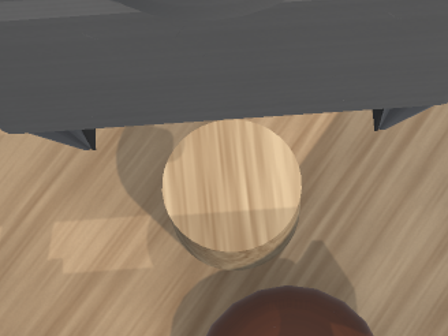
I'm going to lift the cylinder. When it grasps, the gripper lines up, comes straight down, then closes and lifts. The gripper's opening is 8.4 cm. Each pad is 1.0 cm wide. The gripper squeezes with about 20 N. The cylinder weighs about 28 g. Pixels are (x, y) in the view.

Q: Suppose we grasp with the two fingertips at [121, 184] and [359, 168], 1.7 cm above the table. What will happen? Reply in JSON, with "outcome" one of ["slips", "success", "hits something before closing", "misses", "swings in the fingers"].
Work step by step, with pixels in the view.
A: Way in: clear.
The fingers overlap it by 0.9 cm from their tips.
Width at the pads: 4.6 cm
Once gripped, the pads press on it about 5° from head-on.
Weight: about 28 g
Center of mass: [233, 196], 0.6 cm horizontally from the middle of where it's gripped
The pads can hold that.
Answer: {"outcome": "success"}
